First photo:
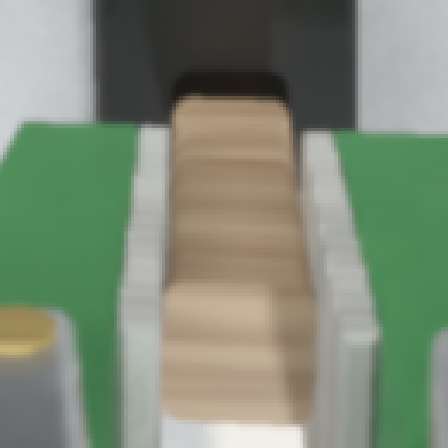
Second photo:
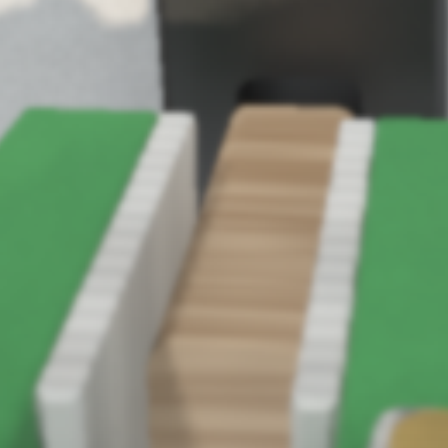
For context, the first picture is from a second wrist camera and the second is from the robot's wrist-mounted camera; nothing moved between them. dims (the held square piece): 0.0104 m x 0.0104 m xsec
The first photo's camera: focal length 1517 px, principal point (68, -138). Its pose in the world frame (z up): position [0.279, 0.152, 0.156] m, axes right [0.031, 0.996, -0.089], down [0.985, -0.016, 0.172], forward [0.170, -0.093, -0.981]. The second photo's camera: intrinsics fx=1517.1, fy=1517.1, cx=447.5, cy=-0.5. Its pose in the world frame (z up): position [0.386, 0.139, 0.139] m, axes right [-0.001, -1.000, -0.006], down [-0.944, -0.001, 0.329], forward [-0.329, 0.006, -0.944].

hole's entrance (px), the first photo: (230, 127)
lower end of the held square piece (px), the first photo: (230, 153)
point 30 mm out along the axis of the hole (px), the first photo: (236, 260)
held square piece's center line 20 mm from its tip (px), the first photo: (234, 246)
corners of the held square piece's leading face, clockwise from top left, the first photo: (175, 98), (288, 101), (285, 208), (173, 204)
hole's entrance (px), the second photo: (300, 136)
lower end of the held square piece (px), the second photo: (294, 164)
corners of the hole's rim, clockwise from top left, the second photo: (234, 78), (362, 78), (364, 193), (240, 193)
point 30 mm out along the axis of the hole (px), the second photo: (258, 313)
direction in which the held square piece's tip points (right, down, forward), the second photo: [0.01, -0.32, 0.95]
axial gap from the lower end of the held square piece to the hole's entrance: 6.3 mm
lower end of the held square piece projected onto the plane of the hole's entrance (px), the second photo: (301, 133)
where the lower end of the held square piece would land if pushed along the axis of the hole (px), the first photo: (229, 130)
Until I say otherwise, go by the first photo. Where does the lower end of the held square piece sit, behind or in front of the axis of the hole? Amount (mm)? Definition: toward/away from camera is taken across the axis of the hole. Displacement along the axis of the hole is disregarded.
0.3 mm behind
